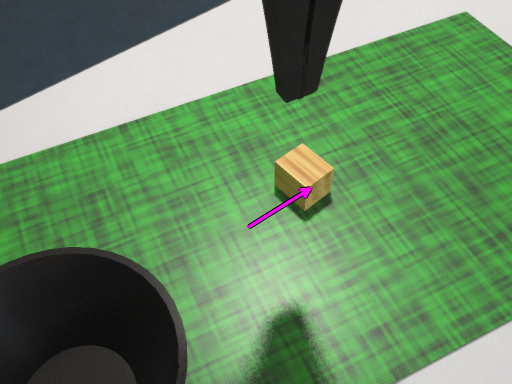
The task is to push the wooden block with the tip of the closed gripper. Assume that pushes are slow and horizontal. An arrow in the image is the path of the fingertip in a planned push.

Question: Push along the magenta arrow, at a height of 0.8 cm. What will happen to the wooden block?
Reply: It slides, and turns counterclockwise by about 45° (seen from above).
